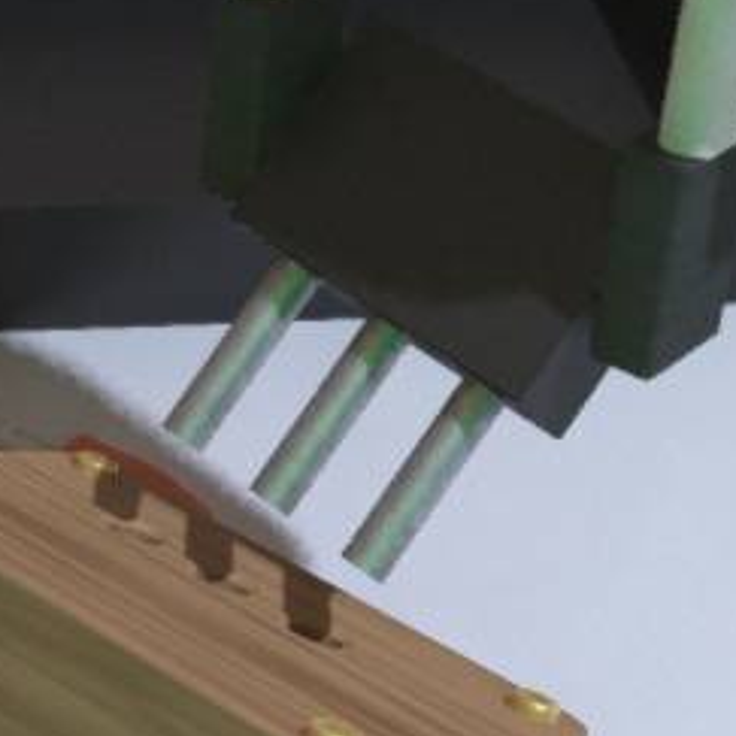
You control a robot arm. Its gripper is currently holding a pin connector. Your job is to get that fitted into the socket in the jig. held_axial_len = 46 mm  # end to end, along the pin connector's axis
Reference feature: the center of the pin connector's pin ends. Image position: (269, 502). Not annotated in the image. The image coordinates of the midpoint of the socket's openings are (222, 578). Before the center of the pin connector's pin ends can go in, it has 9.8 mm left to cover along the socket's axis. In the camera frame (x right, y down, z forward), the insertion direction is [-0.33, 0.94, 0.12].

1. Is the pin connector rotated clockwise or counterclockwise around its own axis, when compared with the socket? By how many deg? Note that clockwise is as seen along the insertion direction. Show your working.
Across its tip, its midline runs from (166, 427) to (378, 582)
Matched to the socket, that would run from (169, 429) to (375, 580)
So it's rolled about 3° counterclockwise
So: 3° counterclockwise
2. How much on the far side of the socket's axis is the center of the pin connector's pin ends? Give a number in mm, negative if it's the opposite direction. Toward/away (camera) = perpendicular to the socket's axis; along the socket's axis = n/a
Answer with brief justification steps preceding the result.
Tip at (269, 502), socket at (222, 578)
Gap along the axis ≈ 9.8 mm
Pushed straight in, it lands at (235, 596)
Its miss has a component of 12.1 px toward the camera
Scale that way ≈ 2.78 px/mm
Offset = 12.1 / 2.78 = 4.4 mm
So: -4.4
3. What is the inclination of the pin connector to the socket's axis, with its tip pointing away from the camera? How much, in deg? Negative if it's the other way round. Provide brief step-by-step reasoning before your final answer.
If it were straight, the pin connector would be seen about 77° from end-on
It's seen about 88° from end-on
Its back end leans 88 - 77 = 11° away from the camera, so its tip points toward the camera
So: -11
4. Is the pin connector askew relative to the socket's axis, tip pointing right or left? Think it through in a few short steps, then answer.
Tip at (269, 502)
30 mm back along its center line: (446, 247)
If it were straight, that would be at (372, 209)
The difference has a component of 83.1 px right
At about 10.44 px/mm, that's 83.1 / 10.44 = 8.0 mm
Its back end leans asin(8.0 / 30) = 15° that way, so its tip points left
So: left
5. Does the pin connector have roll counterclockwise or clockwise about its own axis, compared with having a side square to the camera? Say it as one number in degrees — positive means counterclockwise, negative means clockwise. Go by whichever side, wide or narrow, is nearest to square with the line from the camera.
-27
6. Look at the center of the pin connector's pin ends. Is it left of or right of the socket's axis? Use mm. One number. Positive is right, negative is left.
1.8
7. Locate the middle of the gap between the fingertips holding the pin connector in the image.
(449, 258)
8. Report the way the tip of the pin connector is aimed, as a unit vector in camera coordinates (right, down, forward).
[-0.57, 0.82, -0.07]
